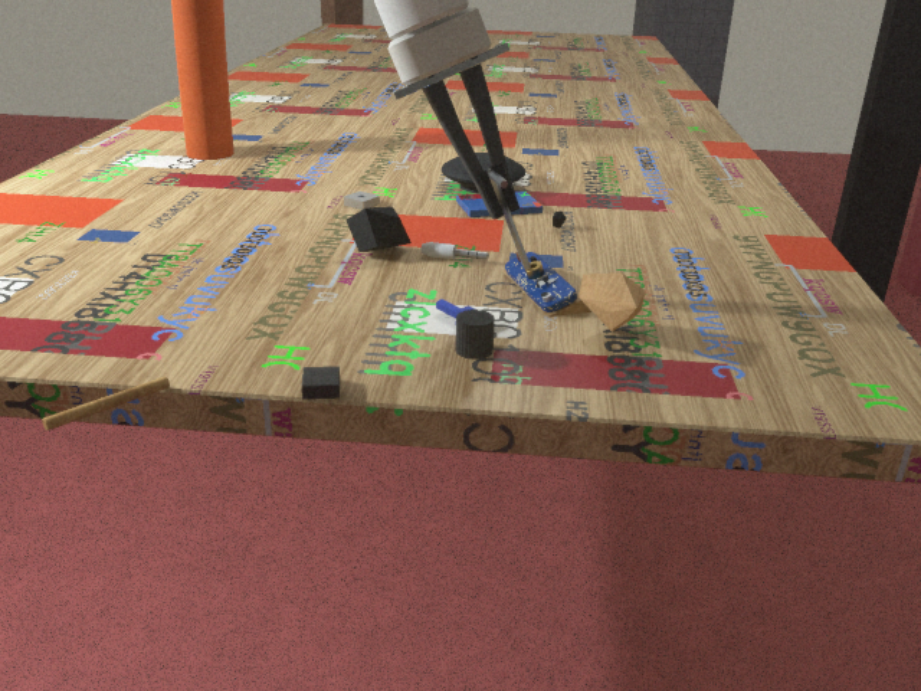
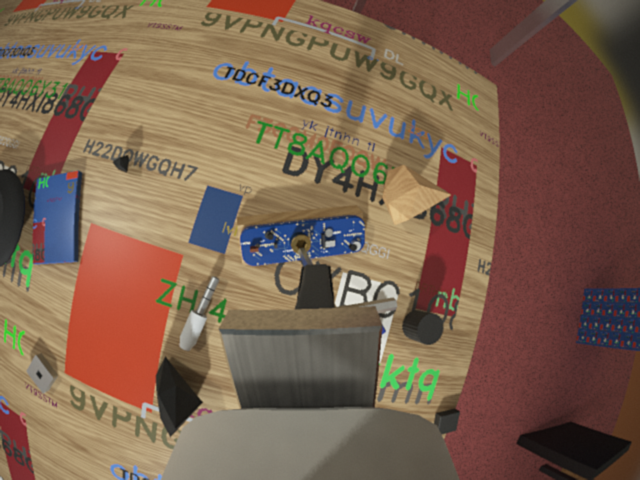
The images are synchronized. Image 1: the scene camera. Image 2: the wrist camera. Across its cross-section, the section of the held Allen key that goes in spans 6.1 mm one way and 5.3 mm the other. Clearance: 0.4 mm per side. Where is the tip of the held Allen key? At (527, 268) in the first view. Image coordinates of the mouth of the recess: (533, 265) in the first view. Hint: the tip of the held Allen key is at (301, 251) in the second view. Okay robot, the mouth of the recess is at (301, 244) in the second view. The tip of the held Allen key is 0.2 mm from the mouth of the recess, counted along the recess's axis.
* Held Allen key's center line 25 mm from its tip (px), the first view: (517, 241)
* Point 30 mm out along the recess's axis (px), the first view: (521, 233)
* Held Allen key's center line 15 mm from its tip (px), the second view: (305, 259)
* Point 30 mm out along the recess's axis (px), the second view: (311, 259)
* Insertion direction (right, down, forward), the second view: [-0.25, -0.27, 0.93]
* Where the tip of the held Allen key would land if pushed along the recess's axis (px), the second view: (301, 251)
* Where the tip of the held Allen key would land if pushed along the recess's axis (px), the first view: (527, 268)
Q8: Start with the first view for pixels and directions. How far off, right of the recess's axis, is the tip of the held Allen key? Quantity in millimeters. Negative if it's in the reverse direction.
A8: -4.6
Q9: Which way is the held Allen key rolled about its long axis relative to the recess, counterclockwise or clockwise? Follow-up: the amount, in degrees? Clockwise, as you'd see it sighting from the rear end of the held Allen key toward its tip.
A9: Unclear from this view: somewhere between 12° clockwise and 15° counterclockwise. I'd look again from closer, or from another side.
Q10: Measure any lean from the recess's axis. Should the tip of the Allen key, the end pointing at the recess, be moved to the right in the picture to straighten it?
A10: No
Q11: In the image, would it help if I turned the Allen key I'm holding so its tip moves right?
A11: No
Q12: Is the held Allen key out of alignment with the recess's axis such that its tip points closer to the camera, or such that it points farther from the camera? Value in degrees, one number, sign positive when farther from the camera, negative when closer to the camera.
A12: -1
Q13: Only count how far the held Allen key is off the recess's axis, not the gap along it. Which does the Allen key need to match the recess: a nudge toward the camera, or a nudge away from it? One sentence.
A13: It needs a nudge away from the camera.
